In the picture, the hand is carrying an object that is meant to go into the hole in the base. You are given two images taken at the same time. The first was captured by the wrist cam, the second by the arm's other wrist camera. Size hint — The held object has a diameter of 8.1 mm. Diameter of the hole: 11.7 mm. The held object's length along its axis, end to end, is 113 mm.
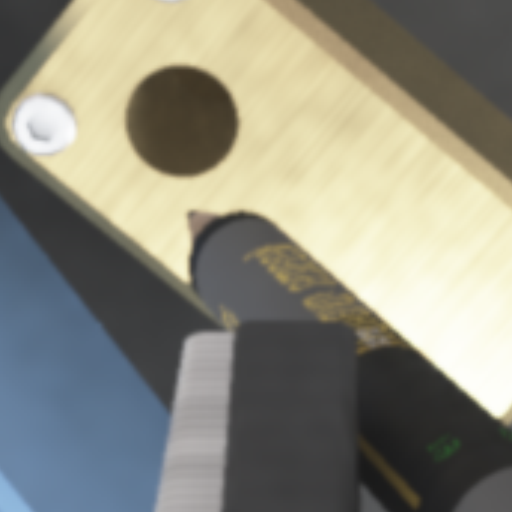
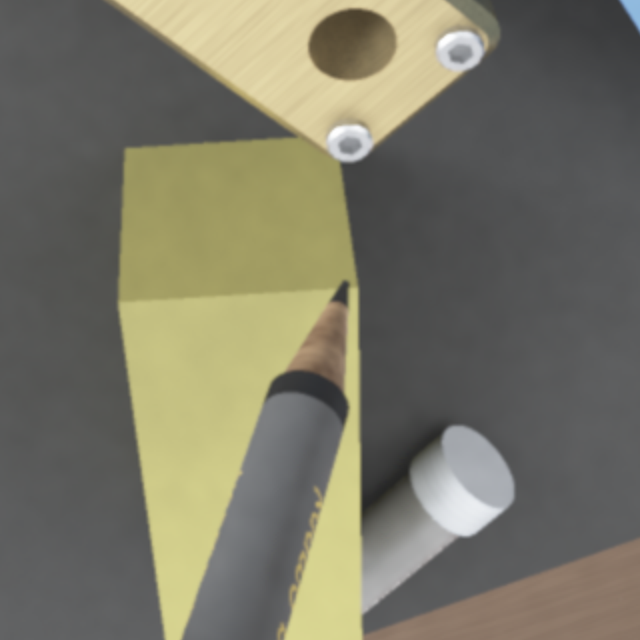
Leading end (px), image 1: (191, 214)
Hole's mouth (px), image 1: (181, 121)
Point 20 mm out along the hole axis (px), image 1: (160, 161)
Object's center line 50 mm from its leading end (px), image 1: (369, 392)
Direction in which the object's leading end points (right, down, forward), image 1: [-0.31, -0.26, 0.92]
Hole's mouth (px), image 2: (352, 45)
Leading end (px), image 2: (345, 282)
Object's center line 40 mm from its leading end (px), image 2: (242, 608)
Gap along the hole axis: 42.7 mm
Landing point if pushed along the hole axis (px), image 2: (313, 46)
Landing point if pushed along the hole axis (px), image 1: (231, 118)
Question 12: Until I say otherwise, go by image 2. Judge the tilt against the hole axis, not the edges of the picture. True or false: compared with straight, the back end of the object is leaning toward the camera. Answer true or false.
true
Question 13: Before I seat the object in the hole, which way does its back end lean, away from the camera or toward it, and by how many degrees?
Toward the camera, by 4 degrees.
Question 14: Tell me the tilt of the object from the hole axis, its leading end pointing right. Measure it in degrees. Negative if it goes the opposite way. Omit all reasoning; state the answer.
18
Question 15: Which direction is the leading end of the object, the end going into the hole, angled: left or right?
right
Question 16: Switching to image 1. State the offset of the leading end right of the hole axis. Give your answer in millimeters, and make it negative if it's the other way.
5.1
